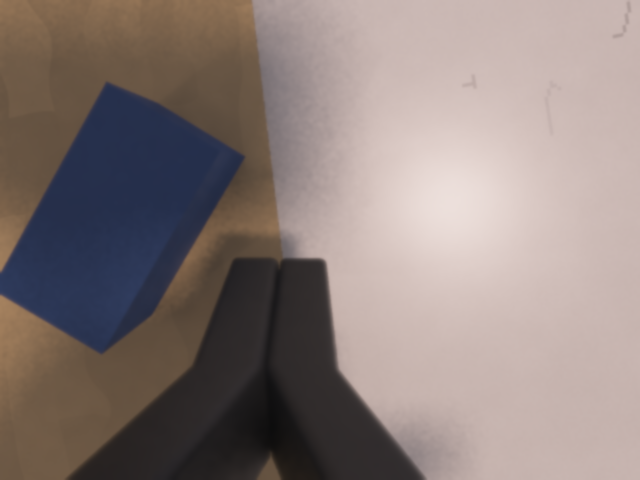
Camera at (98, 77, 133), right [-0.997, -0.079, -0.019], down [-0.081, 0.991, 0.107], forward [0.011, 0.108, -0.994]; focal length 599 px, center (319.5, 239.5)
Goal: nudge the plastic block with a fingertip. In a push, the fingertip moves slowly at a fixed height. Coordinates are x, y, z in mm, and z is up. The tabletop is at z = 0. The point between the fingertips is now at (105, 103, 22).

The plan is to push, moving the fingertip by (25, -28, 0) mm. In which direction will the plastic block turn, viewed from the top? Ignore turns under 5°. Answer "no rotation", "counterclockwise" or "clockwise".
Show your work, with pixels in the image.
The push goes from (281, 306) to (158, 146).
In the image, it goes mostly up.
The center of mass is at (132, 215). Projected to the push's height, it's at (121, 217).
The push's line passes right of the center of mass.
Pushing up, right of the center of mass, turns it counterclockwise.
Answer: counterclockwise
